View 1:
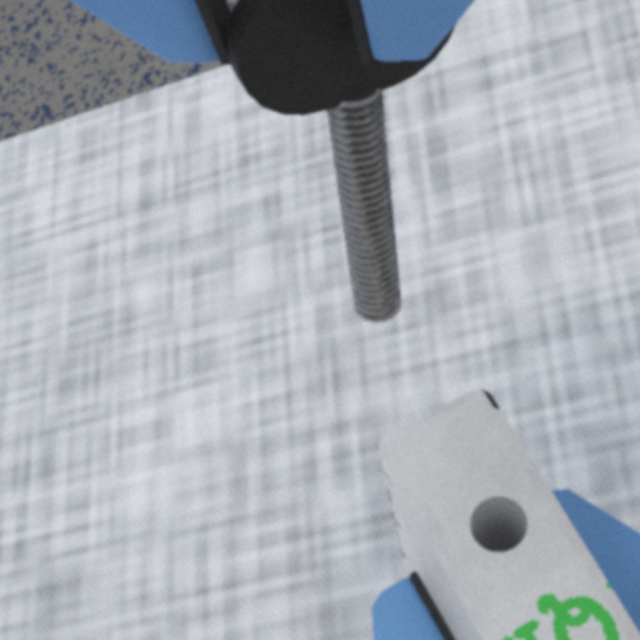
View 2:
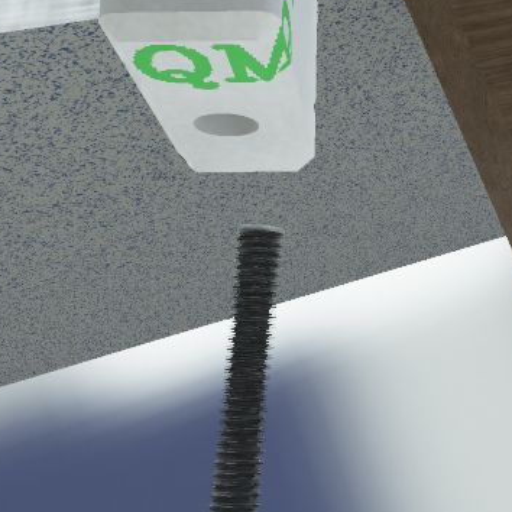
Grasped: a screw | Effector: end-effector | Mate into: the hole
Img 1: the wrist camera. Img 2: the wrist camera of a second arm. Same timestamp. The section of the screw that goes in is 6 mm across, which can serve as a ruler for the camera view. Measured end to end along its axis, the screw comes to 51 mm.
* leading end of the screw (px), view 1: (377, 305)
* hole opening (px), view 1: (498, 523)
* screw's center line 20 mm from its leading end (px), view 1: (364, 188)
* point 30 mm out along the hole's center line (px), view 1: (495, 398)
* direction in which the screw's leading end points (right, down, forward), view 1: [0.01, 0.71, 0.70]
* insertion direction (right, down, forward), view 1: [0.01, 0.60, 0.80]
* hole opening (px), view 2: (226, 125)
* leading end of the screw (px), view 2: (261, 227)
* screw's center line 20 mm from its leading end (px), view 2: (244, 398)
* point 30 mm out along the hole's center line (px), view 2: (208, 454)
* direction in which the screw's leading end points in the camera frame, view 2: [0.07, -0.96, 0.26]
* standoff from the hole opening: 2 mm
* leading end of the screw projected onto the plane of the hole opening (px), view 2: (262, 210)
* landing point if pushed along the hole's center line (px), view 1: (379, 314)
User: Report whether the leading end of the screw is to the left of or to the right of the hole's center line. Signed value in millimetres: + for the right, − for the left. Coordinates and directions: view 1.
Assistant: -11
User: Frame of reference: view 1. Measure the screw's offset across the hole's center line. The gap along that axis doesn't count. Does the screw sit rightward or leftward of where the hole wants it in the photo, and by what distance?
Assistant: Leftward, 11 mm
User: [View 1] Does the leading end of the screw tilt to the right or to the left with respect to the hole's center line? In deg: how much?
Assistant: 1° left
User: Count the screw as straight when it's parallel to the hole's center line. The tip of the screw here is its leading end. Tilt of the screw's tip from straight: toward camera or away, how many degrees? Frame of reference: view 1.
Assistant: Toward, 8°
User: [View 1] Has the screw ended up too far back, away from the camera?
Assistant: Yes
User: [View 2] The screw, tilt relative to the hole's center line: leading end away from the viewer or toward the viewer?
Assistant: toward
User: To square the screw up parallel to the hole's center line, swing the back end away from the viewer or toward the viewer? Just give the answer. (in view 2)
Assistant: toward
